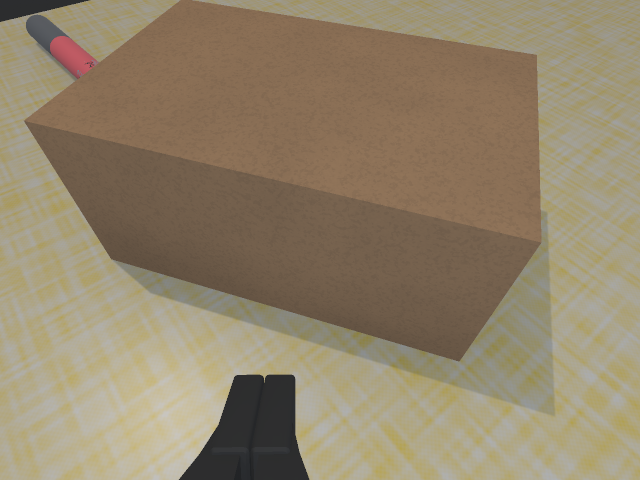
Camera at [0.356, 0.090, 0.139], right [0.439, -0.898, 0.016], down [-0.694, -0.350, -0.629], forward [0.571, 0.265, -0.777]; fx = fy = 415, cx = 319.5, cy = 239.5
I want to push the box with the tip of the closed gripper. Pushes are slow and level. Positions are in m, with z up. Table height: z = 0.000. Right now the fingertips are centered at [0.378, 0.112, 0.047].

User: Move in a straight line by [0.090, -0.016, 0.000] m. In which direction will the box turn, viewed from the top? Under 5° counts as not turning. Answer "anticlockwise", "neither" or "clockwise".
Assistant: anticlockwise

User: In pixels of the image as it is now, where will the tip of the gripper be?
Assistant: [447, 174]

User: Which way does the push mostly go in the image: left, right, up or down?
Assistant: up
